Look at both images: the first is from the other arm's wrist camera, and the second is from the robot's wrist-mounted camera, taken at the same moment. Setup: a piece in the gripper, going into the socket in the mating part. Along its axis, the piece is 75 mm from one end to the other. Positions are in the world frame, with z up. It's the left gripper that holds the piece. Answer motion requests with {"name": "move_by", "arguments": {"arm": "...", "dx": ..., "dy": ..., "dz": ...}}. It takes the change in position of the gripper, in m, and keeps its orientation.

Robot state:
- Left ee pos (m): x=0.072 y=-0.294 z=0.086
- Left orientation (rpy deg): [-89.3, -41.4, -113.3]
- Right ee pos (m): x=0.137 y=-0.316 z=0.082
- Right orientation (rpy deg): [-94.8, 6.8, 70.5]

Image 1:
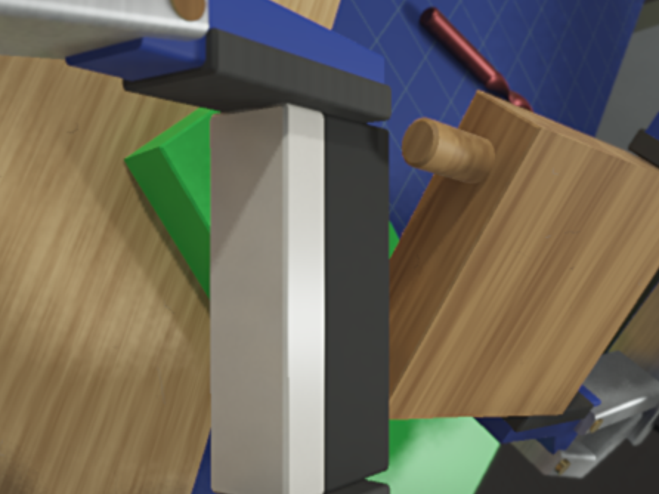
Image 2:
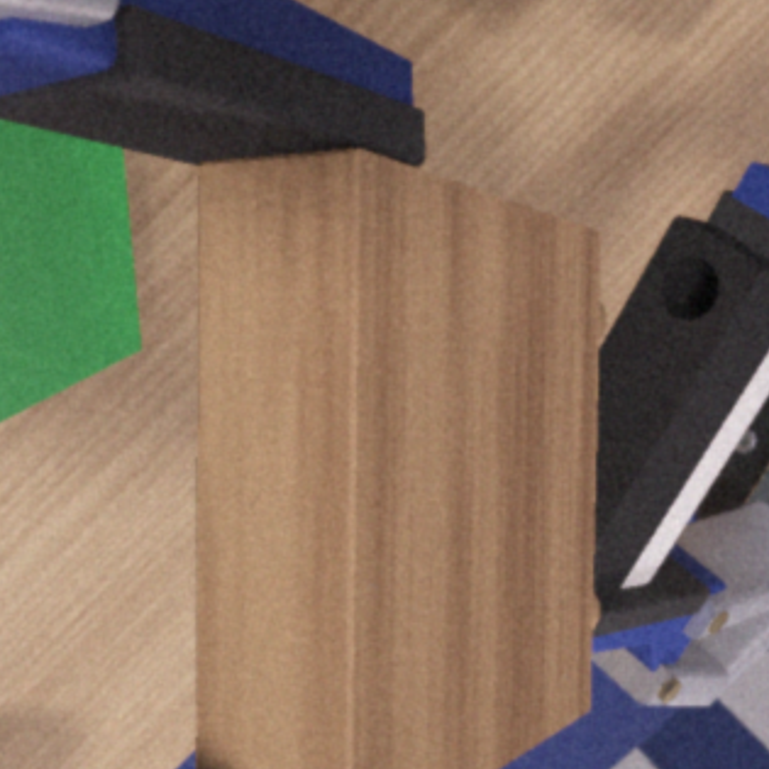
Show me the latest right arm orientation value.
[-94.8, 6.8, 70.5]

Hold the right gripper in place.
{"name": "move_by", "arguments": {"arm": "right", "dx": 0.000, "dy": 0.000, "dz": 0.000}}
